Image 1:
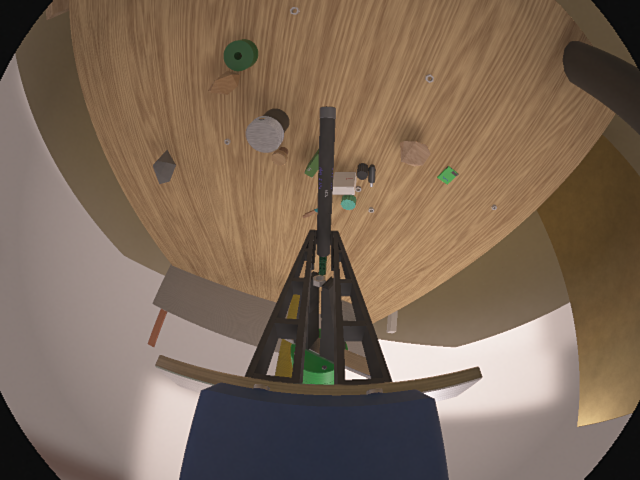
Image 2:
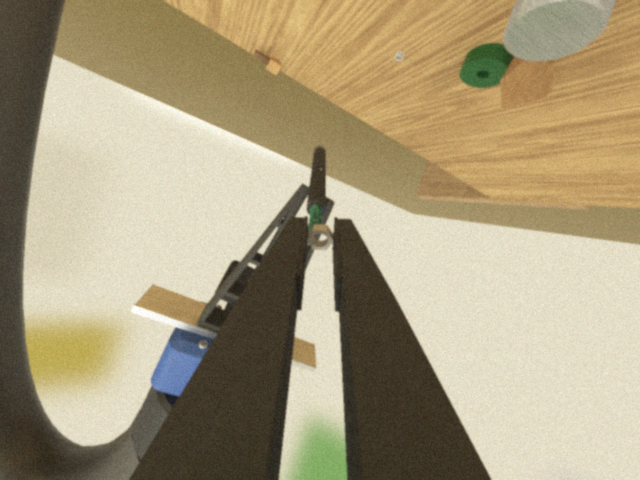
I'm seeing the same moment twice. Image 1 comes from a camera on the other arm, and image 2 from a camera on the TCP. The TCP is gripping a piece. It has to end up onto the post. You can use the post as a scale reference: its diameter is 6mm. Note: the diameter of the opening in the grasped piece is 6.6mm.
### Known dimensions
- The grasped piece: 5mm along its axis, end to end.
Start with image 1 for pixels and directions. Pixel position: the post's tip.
(322, 273)
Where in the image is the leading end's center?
(319, 278)
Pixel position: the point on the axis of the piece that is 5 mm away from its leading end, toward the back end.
(319, 283)
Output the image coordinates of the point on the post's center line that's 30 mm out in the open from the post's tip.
(321, 302)
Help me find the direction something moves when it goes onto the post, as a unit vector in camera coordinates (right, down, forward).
[0.03, -0.92, -0.40]
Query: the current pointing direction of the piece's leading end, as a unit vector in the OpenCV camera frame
[-0.02, -0.92, -0.38]
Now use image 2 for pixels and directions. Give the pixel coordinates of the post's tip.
(314, 228)
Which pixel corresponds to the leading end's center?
(320, 234)
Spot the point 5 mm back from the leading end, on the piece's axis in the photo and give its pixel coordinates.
(319, 240)
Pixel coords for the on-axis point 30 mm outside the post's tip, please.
(311, 273)
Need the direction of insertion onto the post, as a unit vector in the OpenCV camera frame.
[0.02, -0.56, 0.83]
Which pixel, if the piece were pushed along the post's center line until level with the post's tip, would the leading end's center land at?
(320, 227)
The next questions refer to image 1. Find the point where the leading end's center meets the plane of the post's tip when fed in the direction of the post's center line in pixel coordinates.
(319, 272)
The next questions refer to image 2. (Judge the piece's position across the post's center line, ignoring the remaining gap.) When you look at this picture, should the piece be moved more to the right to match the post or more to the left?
left
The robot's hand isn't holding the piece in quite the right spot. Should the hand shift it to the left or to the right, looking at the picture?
It should shift it to the left.
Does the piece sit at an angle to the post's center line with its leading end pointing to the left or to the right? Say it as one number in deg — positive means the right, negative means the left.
3
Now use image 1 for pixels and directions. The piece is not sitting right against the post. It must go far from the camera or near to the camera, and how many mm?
Near to the camera, by 1.7 mm.
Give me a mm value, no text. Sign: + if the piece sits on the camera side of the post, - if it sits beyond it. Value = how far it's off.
-1.7
